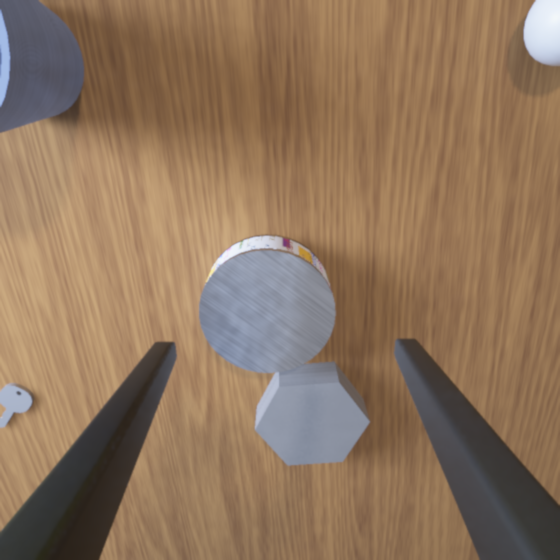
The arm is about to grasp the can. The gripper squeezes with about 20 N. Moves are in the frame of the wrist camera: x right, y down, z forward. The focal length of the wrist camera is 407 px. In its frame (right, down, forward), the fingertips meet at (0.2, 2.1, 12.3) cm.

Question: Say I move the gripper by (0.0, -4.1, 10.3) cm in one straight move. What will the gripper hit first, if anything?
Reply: Nothing

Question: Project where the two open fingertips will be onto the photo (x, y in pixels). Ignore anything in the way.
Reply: (224, 243) and (343, 241)

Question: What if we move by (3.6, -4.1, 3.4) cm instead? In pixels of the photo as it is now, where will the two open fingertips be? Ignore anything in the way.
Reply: (290, 229) and (461, 226)

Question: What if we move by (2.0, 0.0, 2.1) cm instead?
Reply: (247, 339) and (435, 337)

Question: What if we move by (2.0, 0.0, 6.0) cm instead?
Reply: (253, 326) and (400, 324)

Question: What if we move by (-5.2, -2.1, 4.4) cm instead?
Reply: (76, 281) and (236, 278)

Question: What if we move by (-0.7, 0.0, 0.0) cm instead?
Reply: (152, 349) and (371, 347)

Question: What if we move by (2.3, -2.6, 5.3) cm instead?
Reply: (261, 269) and (413, 267)

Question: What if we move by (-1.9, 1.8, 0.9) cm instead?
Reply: (124, 399) and (327, 397)
